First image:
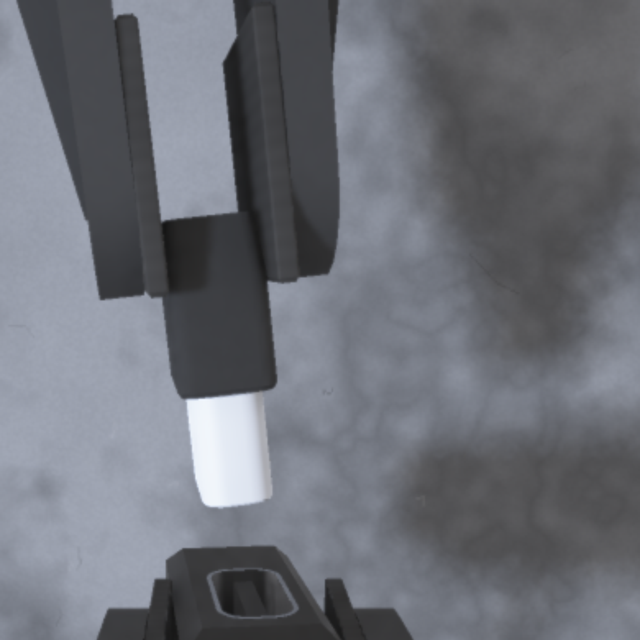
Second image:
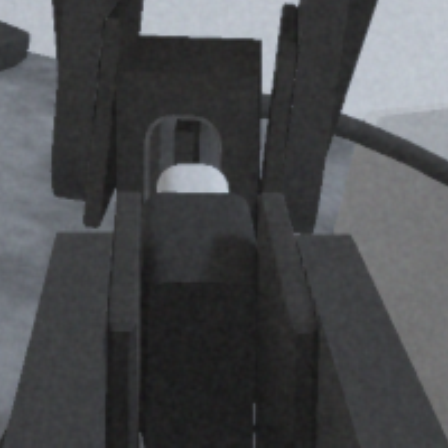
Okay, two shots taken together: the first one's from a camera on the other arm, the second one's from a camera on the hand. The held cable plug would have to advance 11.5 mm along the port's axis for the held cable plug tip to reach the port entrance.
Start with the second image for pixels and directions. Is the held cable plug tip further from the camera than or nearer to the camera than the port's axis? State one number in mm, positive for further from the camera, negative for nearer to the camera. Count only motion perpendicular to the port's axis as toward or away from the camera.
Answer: 0.3
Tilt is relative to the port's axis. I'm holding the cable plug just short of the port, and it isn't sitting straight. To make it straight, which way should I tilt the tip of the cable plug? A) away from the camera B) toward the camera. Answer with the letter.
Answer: B
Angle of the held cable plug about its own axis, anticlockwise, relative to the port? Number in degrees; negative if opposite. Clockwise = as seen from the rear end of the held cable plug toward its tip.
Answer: -1
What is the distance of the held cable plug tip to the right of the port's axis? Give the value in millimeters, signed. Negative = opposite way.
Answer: 1.9
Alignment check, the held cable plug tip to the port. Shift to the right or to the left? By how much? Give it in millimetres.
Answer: Left, 1.9 mm
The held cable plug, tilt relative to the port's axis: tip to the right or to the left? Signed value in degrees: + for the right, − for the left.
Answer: -6
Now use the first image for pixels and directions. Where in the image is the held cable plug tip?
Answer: (232, 487)
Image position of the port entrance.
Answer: (250, 591)
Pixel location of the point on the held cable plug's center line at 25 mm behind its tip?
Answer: (207, 254)
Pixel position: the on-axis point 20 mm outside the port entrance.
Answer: (249, 409)
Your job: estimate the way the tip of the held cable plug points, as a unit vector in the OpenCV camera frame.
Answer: [0.11, 0.98, 0.15]
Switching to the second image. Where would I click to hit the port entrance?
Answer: (182, 187)
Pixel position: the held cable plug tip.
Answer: (190, 237)
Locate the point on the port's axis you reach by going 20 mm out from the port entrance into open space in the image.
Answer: (164, 268)
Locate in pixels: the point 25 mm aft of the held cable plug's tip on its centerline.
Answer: (199, 356)
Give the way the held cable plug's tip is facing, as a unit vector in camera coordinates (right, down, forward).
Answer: [0.02, -0.14, 0.99]
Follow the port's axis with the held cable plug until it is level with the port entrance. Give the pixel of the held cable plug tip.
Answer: (199, 193)
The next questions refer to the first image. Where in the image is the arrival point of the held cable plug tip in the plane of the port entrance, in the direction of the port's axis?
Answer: (232, 590)
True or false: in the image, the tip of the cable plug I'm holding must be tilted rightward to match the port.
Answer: False
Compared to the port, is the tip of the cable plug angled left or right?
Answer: Right.
